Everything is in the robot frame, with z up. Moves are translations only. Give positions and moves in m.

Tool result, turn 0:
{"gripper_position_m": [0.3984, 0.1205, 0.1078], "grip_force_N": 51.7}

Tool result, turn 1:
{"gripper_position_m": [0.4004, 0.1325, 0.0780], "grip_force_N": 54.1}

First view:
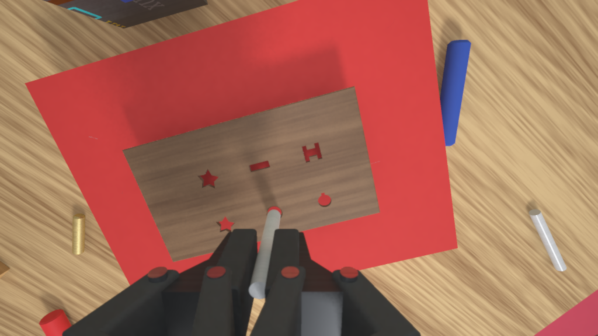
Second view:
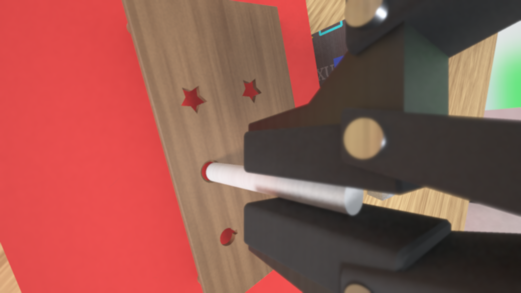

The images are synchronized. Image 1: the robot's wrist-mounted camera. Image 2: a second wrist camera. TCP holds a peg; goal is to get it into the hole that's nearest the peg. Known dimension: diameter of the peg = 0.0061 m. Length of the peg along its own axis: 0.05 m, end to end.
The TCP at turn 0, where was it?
[0.3984, 0.1205, 0.1078]
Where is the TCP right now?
[0.4004, 0.1325, 0.0780]
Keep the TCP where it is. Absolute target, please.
[0.4004, 0.1325, 0.0780]
